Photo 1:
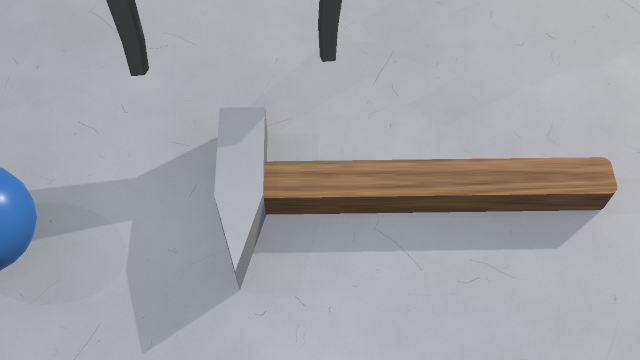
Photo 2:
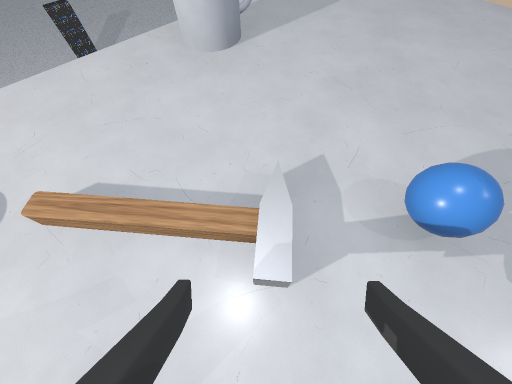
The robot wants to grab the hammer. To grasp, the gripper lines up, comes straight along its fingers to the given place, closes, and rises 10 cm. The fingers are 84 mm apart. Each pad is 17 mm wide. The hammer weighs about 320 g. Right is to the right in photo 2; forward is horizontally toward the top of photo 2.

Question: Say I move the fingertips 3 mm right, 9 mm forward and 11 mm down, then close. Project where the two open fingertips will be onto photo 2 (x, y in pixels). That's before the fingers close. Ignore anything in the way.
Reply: (205, 279) and (359, 280)

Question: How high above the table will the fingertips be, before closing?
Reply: 33 mm

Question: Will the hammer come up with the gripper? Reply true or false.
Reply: false
